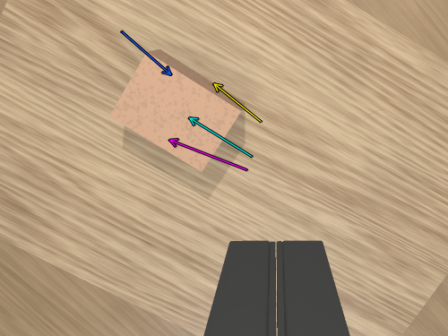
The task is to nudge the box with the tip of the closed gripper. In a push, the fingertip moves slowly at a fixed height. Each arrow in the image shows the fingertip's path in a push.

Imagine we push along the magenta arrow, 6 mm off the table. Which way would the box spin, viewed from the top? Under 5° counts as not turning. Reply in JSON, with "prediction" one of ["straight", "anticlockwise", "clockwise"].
{"prediction": "clockwise"}
